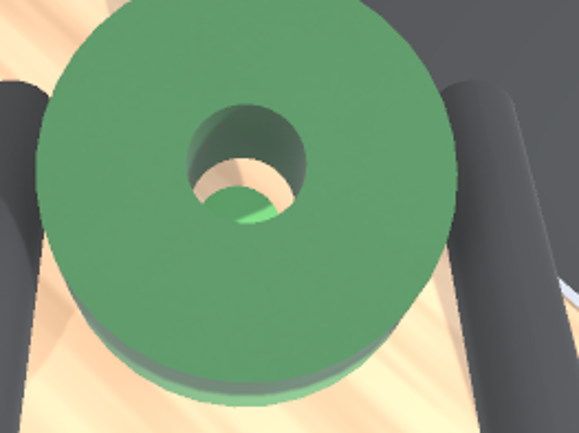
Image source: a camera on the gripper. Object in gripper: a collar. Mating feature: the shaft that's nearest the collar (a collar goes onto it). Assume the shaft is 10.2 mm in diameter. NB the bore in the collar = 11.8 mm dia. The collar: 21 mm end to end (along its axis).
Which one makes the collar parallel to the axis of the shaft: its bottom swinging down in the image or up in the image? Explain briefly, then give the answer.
Bottom at (242, 210)
20 mm back along its center line: (246, 165)
If it were straight, that would be at (253, 178)
The difference has a component of 13.9 px up in the image
At about 10.23 px/mm, that's 13.9 / 10.23 = 1.4 mm
Its top leans asin(1.4 / 20) = 4° that way, so its bottom points down in the image
Answer: up
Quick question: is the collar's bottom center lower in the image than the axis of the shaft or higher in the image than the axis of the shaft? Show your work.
Bottom at (242, 210), shaft at (238, 230)
Gap along the axis ≈ 8.6 mm
Pushed straight on, it lands at (238, 222)
Its miss has a component of 8.0 px up in the image
Scale that way ≈ 8.82 px/mm
Offset = 8.0 / 8.82 = 0.9 mm
Answer: higher
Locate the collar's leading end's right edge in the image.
(428, 210)
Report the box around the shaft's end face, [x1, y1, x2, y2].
[194, 186, 282, 275]
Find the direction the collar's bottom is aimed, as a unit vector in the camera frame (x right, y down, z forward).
[0.00, 0.43, 0.90]
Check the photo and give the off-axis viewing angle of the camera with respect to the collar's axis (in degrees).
13 degrees
